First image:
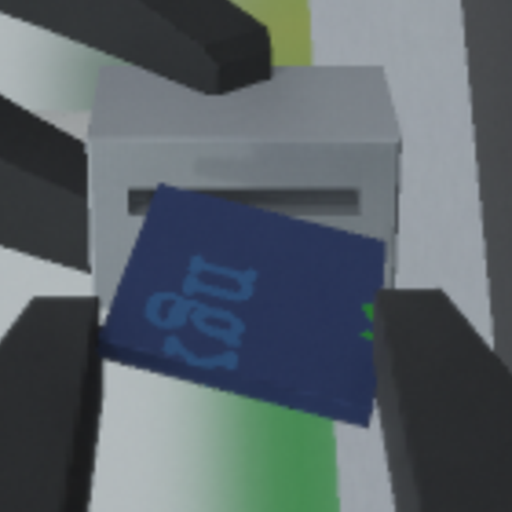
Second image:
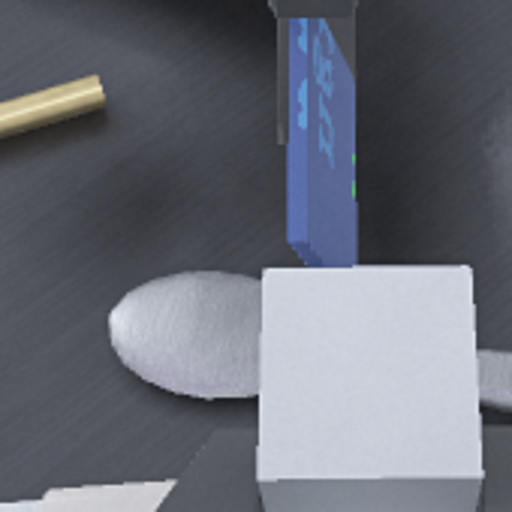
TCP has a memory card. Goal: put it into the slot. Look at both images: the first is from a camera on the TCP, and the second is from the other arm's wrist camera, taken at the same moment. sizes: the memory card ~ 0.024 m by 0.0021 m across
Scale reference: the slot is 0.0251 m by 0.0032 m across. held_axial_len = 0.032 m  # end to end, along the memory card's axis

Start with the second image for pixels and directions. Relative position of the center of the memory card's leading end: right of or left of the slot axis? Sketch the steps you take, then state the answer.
Leading end at (325, 278), slot at (341, 335)
Gap along the axis ≈ 8.3 mm
Pushed straight in, it lands at (324, 344)
Its miss has a component of 16.9 px left
Scale that way ≈ 8.92 px/mm
Offset = 16.9 / 8.92 = 1.9 mm
Answer: left

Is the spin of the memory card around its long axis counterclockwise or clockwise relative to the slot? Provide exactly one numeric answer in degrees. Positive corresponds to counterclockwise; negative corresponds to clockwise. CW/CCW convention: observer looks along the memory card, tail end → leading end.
-13

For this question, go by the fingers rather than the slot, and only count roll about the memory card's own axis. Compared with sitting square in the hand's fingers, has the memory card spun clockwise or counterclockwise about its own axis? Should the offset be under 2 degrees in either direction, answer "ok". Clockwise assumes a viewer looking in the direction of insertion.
clockwise

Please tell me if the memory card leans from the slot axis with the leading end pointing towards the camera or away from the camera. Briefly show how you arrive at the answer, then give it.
Leading end at (325, 278)
30 mm back along its center line: (324, 48)
If it were straight, that would be at (325, 65)
The difference has a component of 18.4 px towards the camera
At about 4.78 px/mm, that's 18.4 / 4.78 = 3.8 mm
Its tail end leans asin(3.8 / 30) = 7° that way, so its leading end points away from the camera
Answer: away

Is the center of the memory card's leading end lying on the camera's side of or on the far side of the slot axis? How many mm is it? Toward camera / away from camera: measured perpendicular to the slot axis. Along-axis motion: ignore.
far side, 2.5 mm

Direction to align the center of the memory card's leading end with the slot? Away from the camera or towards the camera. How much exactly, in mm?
towards, 2.5 mm
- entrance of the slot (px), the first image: (245, 202)
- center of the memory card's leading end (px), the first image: (270, 219)
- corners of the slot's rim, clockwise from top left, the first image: (128, 188), (362, 188), (361, 215), (128, 216)
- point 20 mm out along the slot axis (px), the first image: (248, 291)
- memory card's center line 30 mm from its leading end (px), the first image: (235, 371)
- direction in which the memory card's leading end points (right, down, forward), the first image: [0.12, -0.36, 0.92]
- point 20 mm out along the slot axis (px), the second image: (341, 180)
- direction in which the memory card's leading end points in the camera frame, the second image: [0.02, 0.94, -0.34]
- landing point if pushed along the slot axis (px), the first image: (267, 185)
